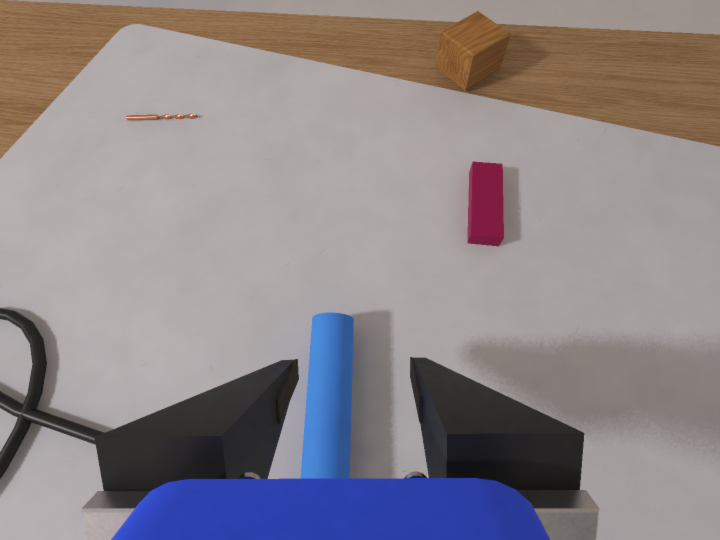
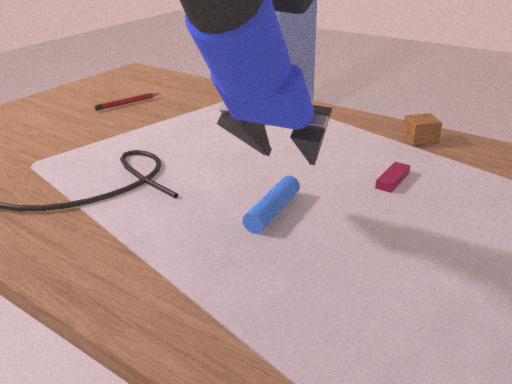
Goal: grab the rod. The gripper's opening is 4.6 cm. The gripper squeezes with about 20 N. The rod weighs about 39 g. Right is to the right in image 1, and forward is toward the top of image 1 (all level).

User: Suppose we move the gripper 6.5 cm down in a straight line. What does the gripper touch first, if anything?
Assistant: The rod
